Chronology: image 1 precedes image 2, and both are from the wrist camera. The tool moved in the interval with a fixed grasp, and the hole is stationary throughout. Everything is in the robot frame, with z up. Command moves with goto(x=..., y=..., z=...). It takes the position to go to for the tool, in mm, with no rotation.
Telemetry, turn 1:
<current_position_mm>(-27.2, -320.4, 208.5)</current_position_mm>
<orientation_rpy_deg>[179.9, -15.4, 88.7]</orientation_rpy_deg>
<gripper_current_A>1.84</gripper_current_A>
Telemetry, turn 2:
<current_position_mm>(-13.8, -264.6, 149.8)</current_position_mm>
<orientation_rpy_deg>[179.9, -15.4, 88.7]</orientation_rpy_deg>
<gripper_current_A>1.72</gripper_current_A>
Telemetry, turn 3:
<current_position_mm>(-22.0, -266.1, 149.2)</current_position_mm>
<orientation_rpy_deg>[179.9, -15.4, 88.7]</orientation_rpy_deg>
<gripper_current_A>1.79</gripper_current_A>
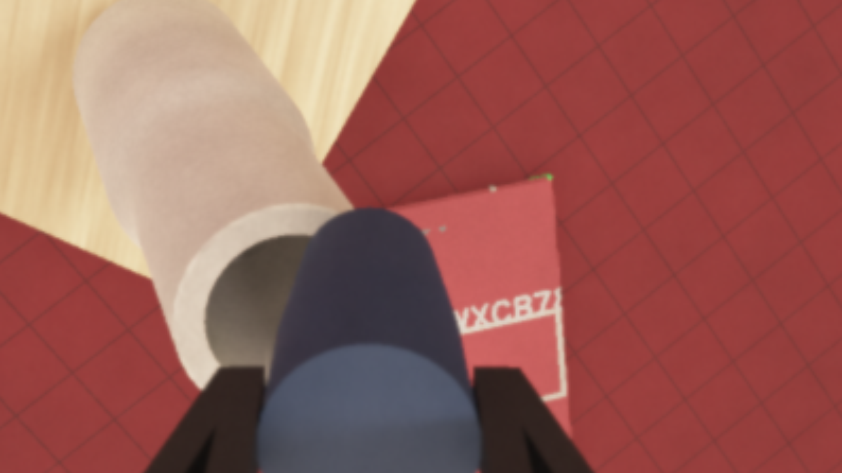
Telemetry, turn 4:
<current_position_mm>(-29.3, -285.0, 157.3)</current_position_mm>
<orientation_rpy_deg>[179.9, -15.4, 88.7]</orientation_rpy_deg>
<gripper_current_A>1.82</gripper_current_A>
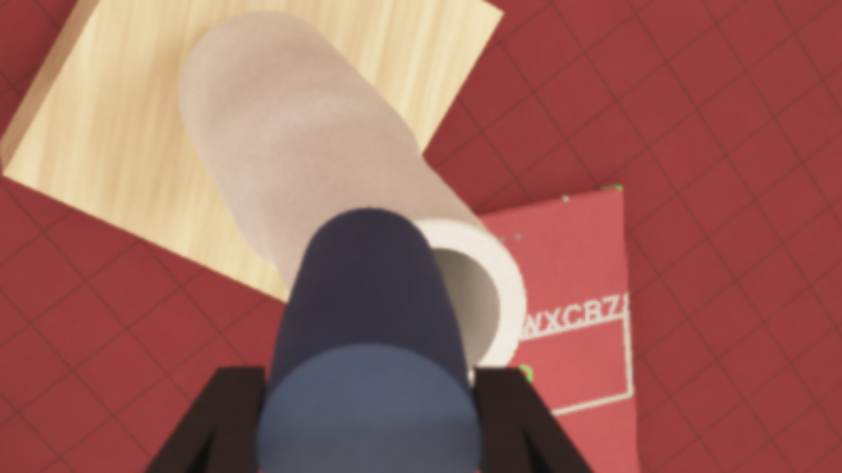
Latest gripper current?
1.82 A
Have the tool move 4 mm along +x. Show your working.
Now at (-29.3, -285.0, 157.3)
Move by (4.0, 0.0, 0.0)
x: -29.3 + 4.0 = -25.3
y: -285.0 + 0.0 = -285.0
z: 157.3 + 0.0 = 157.3
So: goto(x=-25.3, y=-285.0, z=157.3)
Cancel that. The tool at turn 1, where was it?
(-27.2, -320.4, 208.5)
